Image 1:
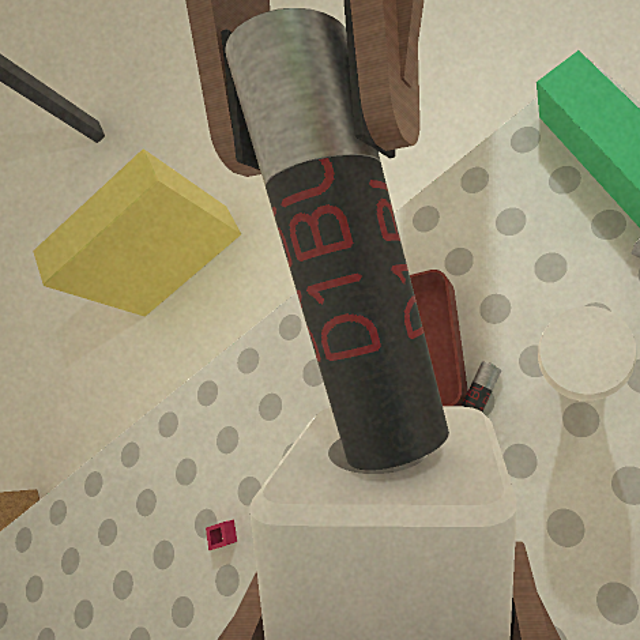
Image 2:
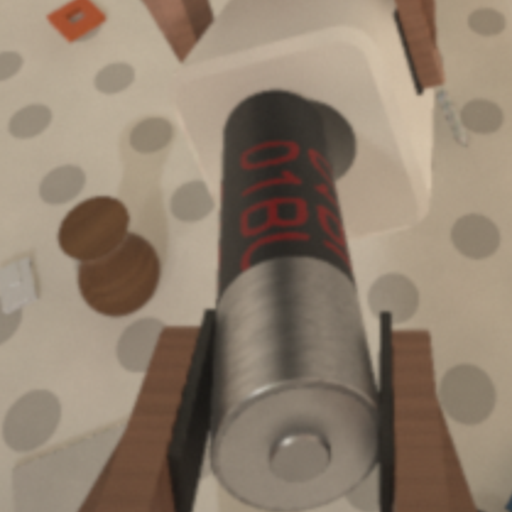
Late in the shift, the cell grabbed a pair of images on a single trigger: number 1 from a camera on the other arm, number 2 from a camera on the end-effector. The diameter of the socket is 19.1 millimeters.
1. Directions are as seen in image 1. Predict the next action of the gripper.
Tilt the held battery's back end 13 deg right and 6 deg closer to the camera, pivoting on its leading end. Move the held battery 3.4 mm left and 5.6 mm farther from the camera. Then slide it straight in.
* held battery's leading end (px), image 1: (398, 446)
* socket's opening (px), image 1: (380, 448)
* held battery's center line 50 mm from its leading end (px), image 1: (317, 150)
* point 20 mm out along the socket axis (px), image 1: (376, 344)
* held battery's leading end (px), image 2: (273, 133)
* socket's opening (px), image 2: (306, 144)
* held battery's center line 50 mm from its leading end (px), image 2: (290, 340)
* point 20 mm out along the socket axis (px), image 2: (285, 209)
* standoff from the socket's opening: 2.9 mm
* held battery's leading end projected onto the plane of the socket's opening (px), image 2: (277, 125)
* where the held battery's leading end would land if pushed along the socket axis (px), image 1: (399, 461)

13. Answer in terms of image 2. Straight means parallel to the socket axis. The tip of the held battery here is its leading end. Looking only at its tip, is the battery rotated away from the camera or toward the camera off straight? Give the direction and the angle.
Away from the camera, 6°

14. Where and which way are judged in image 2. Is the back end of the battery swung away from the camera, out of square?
No
